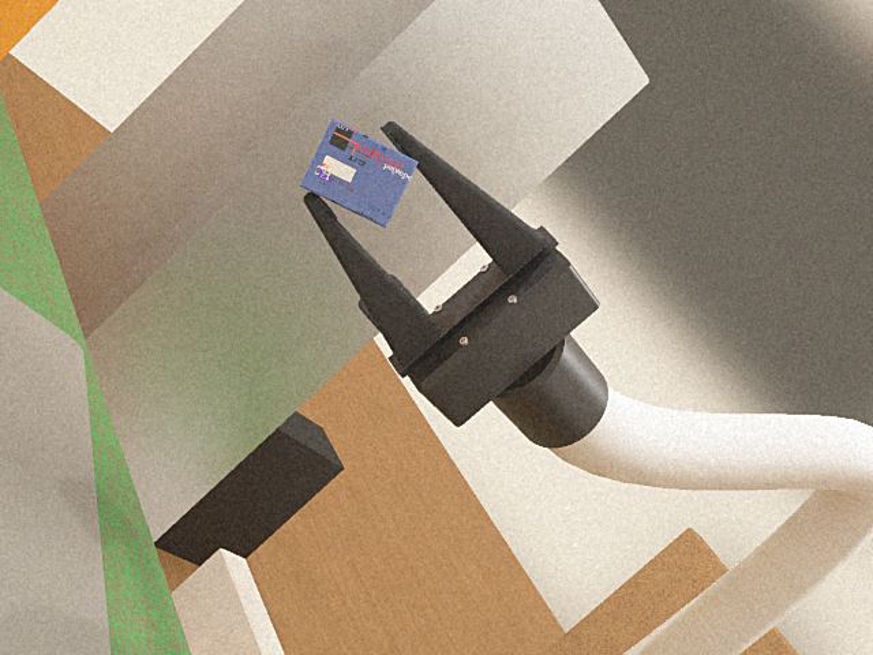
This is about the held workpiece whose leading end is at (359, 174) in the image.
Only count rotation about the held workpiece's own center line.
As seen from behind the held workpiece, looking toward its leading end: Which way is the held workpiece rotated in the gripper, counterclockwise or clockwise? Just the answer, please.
clockwise
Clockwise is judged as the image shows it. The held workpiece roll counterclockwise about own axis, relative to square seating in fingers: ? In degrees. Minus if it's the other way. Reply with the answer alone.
23
